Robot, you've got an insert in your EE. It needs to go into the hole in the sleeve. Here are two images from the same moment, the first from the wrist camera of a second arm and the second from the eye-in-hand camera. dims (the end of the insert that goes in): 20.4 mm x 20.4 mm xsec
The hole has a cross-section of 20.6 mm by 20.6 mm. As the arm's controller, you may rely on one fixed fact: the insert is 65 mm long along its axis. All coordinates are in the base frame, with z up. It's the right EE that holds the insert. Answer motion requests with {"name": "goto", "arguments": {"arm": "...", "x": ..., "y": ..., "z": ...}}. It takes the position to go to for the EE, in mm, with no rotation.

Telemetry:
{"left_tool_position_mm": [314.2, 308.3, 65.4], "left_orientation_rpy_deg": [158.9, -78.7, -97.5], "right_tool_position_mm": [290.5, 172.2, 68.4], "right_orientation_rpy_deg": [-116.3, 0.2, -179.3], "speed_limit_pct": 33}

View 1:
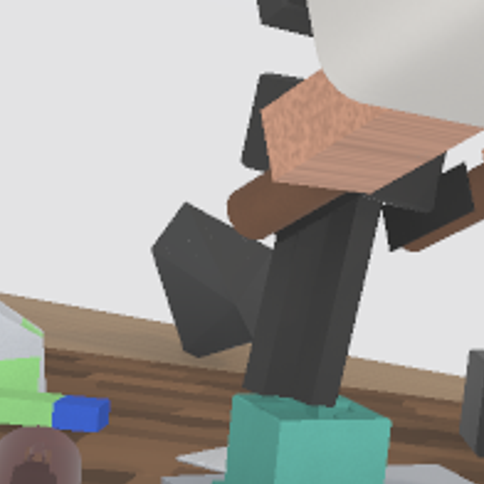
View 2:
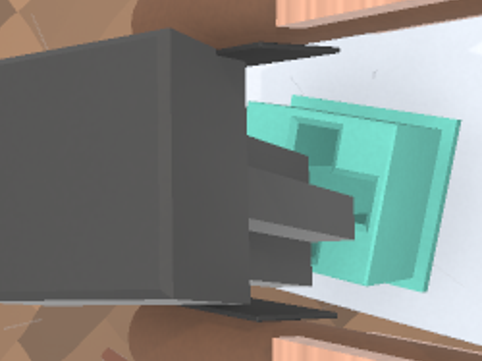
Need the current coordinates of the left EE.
[314.2, 308.3, 65.4]
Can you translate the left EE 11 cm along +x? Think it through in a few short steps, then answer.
Now at [314.2, 308.3, 65.4]
Move by [110.0, 0.0, 0.0]
x: 314.2 + 110.0 = 424.2
y: 308.3 + 0.0 = 308.3
z: 65.4 + 0.0 = 65.4
Answer: {"name": "goto", "arguments": {"arm": "left", "x": 424.2, "y": 308.3, "z": 65.4}}
